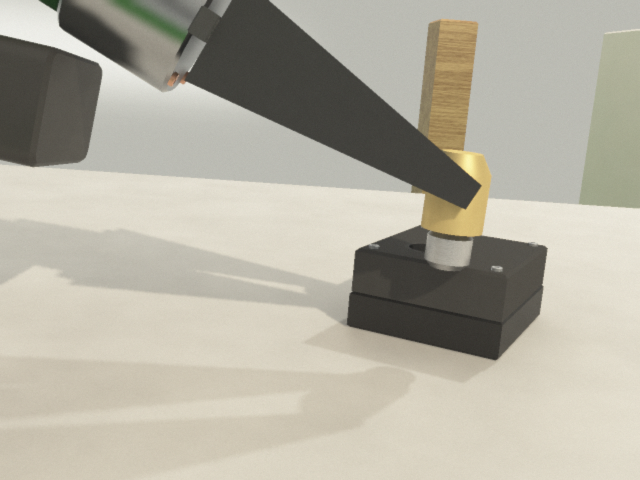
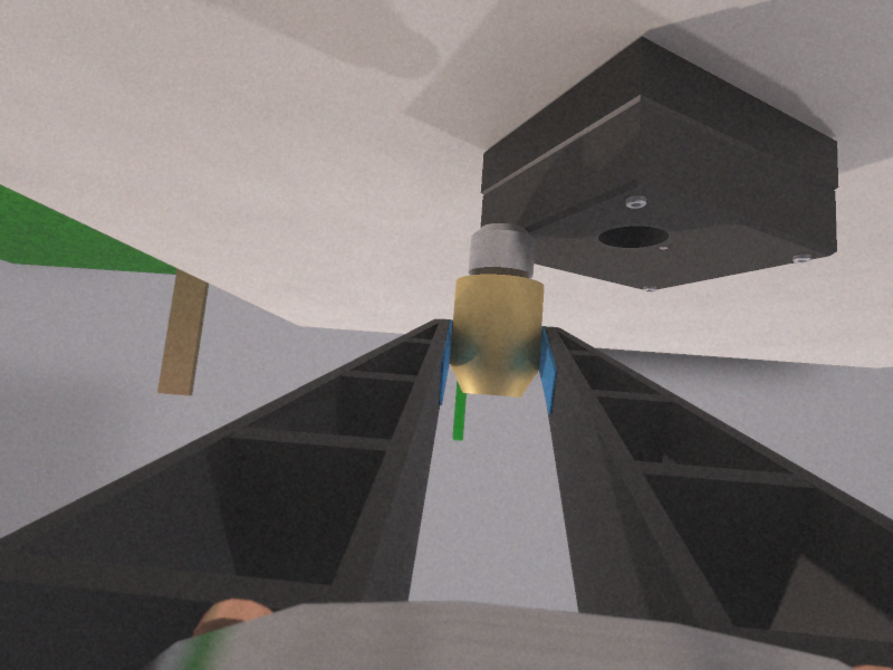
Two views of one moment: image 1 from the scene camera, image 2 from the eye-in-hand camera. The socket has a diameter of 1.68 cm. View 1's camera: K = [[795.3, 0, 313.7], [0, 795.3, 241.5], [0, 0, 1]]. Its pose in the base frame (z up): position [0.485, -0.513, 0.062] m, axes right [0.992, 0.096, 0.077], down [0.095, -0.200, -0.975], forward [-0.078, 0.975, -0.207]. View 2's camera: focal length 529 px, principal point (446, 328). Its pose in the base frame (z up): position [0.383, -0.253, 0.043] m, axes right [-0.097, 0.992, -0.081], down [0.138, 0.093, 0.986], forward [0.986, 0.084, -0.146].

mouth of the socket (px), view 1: (429, 248)
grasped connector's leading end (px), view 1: (445, 267)
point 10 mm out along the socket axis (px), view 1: (432, 224)
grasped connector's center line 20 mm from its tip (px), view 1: (453, 212)
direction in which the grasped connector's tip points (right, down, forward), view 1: [-0.11, 0.97, 0.21]
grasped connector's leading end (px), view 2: (503, 230)
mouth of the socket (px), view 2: (632, 237)
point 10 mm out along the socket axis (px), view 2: (631, 276)
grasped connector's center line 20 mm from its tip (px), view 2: (498, 307)
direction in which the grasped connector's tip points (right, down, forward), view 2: [0.08, -0.99, 0.11]
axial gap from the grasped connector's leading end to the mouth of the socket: 0.3 mm
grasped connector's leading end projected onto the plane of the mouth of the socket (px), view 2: (503, 228)
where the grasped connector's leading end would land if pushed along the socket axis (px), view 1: (445, 267)
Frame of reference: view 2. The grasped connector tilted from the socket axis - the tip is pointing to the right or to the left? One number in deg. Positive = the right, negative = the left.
0
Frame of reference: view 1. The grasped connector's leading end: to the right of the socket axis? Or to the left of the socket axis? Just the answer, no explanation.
right
